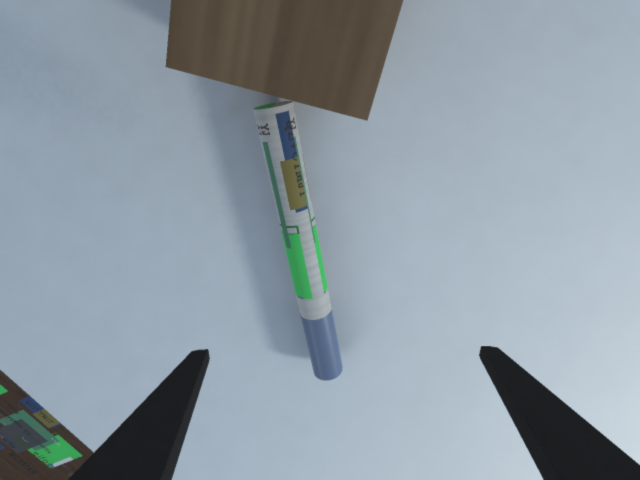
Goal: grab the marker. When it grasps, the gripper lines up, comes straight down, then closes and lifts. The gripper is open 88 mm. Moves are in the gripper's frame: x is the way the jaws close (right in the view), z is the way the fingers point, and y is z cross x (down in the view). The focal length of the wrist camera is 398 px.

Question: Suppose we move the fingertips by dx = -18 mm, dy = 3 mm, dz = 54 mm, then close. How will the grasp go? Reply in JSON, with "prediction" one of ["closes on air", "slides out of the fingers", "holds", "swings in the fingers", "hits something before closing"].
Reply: {"prediction": "closes on air"}
